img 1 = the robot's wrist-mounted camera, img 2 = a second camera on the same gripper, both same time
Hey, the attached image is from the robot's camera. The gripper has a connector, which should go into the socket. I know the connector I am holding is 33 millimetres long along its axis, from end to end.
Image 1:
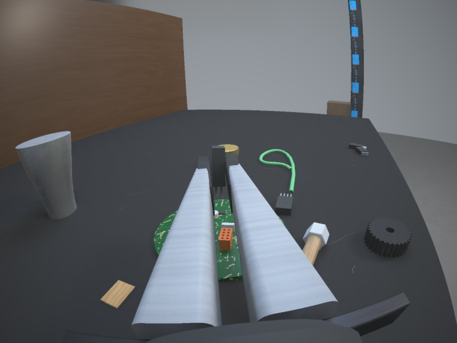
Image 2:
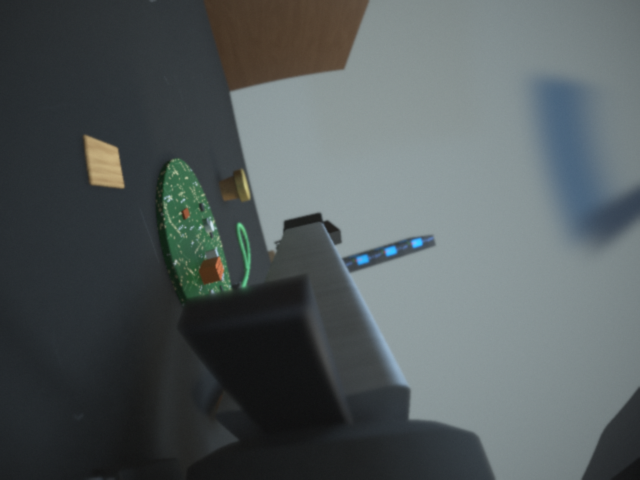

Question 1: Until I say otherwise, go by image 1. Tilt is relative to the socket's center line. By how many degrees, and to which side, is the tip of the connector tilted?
2° to the left

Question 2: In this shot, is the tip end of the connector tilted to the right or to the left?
It's tilted to the left.

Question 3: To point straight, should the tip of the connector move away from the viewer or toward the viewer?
away

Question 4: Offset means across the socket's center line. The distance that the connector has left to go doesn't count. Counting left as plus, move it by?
-2.9 mm

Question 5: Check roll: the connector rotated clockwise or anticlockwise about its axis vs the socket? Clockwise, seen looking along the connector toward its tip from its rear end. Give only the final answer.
Anticlockwise

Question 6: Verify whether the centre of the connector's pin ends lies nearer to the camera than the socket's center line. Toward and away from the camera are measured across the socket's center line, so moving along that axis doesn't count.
Yes
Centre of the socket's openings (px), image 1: [225, 233]
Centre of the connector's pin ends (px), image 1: [219, 196]
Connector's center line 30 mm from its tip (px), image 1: [218, 151]
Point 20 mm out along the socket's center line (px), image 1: [224, 210]
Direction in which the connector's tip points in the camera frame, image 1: [0.01, 0.98, 0.17]
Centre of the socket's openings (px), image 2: [219, 267]
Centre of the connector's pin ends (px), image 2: [278, 250]
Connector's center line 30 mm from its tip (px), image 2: [329, 232]
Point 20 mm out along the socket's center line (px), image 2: [255, 258]
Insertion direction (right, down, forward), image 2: [-0.96, 0.26, -0.13]
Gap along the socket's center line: 33.1 mm
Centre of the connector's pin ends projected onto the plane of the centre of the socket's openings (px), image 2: [217, 267]
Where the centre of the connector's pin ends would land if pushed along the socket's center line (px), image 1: [221, 237]

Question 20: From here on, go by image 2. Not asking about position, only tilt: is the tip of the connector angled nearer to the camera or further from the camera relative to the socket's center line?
Nearer

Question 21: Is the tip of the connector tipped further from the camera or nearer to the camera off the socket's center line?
Nearer
